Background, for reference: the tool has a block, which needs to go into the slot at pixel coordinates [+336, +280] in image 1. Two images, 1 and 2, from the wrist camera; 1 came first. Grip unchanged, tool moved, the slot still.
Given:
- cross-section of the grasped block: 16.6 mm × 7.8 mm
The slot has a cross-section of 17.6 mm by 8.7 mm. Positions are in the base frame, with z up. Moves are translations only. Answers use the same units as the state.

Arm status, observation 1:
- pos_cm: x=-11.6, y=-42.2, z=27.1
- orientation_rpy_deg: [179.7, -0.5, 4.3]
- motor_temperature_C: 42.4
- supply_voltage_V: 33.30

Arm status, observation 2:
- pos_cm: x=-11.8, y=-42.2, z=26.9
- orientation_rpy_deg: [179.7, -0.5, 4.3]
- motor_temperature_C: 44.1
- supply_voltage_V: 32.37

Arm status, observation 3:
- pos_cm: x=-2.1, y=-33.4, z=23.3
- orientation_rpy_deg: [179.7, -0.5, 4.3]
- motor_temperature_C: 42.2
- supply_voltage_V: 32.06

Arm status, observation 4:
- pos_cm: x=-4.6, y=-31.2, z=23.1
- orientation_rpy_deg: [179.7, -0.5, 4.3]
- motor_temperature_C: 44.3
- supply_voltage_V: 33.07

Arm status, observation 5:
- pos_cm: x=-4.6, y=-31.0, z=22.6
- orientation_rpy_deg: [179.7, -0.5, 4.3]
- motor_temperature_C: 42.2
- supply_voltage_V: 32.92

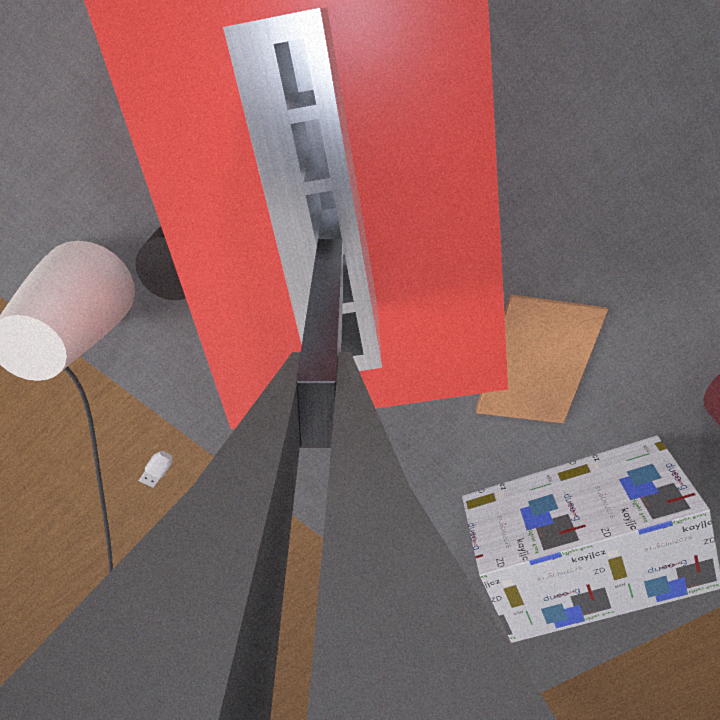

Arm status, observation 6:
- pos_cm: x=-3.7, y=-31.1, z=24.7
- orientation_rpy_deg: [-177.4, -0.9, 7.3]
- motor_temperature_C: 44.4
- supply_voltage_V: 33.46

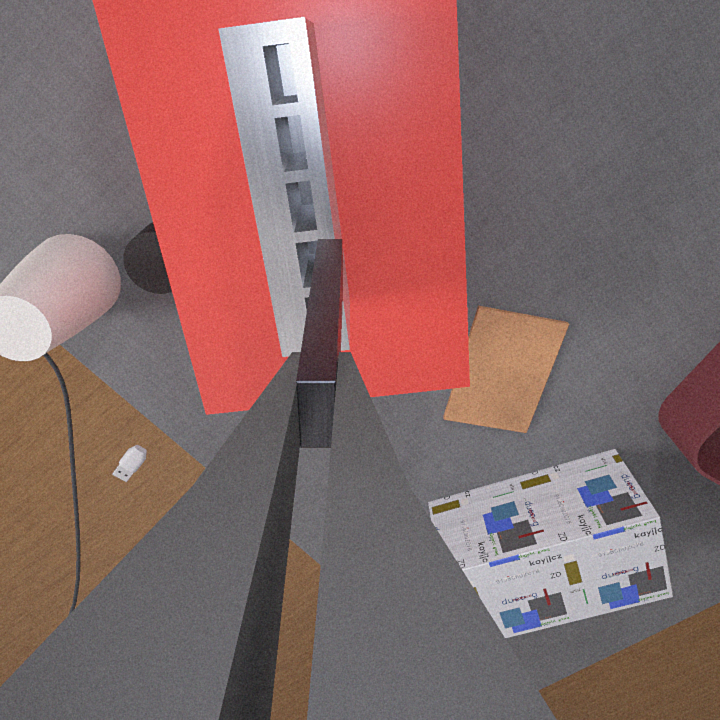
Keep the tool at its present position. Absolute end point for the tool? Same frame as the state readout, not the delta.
x=-3.7, y=-31.1, z=24.7
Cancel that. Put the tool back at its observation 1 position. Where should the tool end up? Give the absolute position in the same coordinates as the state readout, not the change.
x=-11.6, y=-42.2, z=27.1
